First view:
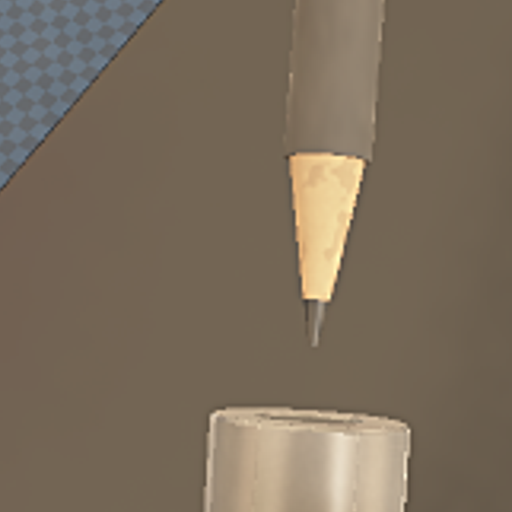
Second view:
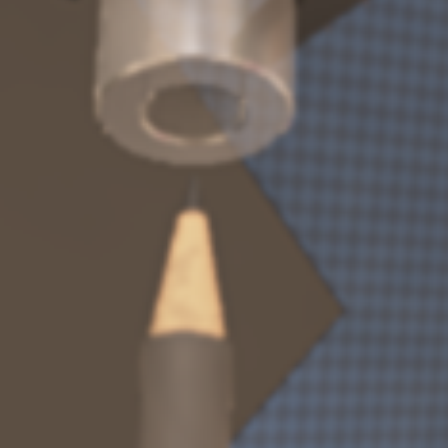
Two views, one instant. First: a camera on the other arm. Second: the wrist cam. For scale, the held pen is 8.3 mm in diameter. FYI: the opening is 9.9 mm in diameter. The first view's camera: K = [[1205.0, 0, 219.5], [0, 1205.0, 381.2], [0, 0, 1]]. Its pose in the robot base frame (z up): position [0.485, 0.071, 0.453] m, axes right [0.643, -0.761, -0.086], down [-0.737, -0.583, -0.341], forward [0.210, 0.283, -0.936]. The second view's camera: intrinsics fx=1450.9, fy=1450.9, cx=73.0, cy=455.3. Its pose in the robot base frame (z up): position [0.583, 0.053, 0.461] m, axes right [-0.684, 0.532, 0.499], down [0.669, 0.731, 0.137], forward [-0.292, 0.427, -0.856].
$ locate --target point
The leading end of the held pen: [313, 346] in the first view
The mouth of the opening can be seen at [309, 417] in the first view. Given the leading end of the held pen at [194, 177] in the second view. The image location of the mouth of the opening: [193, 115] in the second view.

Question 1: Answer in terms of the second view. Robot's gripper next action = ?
It's lined up and straight, so guide it straight in.
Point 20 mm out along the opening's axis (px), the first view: [322, 209]
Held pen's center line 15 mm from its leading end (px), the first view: [325, 188]
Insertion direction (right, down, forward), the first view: [-0.06, 1.00, 0.06]
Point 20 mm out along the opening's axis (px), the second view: [189, 302]
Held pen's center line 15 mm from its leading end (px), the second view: [187, 321]
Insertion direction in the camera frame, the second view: [0.05, -0.94, 0.33]
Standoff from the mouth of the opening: 7 mm
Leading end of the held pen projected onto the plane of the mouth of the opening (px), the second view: [195, 115]
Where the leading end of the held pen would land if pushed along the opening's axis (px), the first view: [308, 417]
